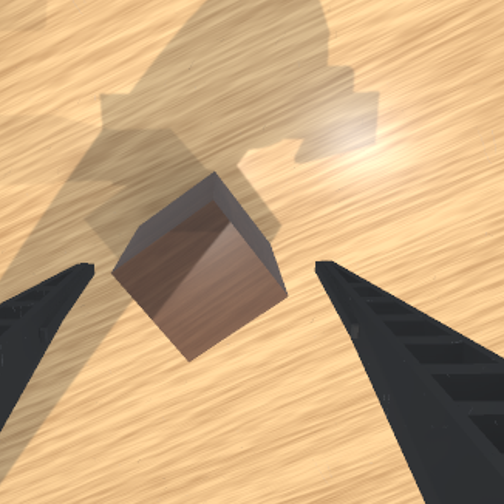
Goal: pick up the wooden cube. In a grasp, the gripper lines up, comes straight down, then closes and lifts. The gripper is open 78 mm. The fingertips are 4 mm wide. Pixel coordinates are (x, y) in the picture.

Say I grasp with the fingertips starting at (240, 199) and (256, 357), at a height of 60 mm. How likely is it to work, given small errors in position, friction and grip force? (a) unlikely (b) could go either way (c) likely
a
